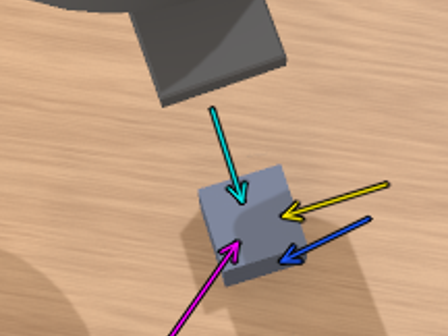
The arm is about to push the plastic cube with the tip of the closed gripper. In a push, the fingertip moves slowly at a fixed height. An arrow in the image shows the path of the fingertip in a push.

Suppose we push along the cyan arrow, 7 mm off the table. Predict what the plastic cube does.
It slides along with almost no turn.
